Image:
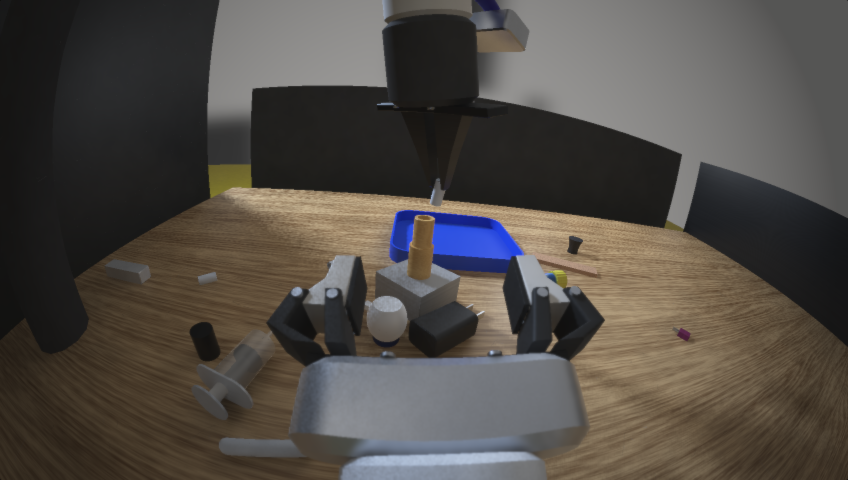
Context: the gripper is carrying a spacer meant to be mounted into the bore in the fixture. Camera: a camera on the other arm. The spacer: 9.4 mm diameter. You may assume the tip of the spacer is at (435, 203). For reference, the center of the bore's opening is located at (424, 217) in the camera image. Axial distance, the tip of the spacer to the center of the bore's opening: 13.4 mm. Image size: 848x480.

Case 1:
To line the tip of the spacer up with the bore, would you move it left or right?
Left
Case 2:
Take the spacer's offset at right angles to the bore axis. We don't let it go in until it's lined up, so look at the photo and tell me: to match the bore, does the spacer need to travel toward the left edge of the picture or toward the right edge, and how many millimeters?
Toward the left edge, 7 mm
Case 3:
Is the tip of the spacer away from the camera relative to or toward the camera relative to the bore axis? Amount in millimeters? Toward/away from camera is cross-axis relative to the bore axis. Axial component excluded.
Hard to tell from this view: probably between 4 mm toward and 8 mm away. A closer look or another angle would help.
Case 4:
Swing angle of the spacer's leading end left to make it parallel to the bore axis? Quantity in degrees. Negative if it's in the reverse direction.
-8.3
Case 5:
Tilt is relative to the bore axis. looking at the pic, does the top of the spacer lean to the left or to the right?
right
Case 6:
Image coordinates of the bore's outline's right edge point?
(431, 218)
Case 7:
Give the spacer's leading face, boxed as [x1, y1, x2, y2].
[429, 201, 440, 206]
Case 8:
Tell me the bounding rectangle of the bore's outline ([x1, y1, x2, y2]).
[417, 215, 431, 220]
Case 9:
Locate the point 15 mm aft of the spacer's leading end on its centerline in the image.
(440, 186)
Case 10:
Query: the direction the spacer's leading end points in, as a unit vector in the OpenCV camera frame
[-0.24, 0.84, 0.48]
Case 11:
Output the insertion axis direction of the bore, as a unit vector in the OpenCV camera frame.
[-0.10, 0.92, 0.37]
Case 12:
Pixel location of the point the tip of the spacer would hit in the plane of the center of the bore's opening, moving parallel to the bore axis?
(433, 219)
